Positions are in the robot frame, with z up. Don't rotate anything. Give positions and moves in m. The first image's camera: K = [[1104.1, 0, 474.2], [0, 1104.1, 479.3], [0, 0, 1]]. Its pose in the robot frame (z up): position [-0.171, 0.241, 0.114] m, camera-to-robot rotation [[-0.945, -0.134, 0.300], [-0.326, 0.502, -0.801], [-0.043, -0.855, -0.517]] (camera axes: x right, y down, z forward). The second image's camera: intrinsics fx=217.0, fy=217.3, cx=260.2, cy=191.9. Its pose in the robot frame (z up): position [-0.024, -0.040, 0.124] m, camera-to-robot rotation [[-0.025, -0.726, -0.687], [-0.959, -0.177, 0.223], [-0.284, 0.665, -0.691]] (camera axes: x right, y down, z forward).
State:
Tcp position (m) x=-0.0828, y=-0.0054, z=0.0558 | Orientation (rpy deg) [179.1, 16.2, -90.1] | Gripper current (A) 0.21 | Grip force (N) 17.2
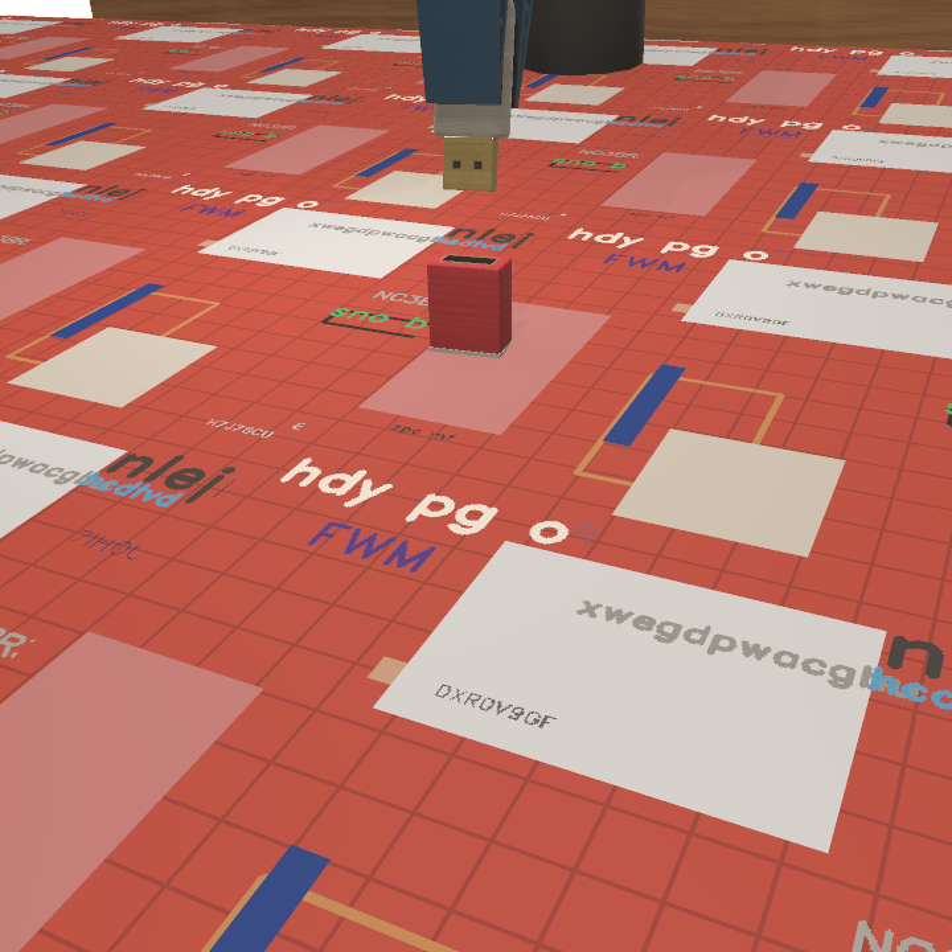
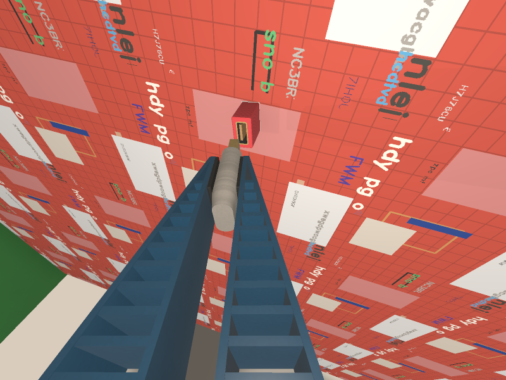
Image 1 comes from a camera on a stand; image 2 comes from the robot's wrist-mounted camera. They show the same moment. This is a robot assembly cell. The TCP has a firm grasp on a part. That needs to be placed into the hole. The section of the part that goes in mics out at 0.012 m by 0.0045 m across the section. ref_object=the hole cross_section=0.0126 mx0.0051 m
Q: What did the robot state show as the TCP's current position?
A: x=-0.0828, y=-0.0054, z=0.0558
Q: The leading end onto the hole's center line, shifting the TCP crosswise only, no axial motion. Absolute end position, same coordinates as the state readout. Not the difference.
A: x=-0.0828, y=-0.0044, z=0.0559
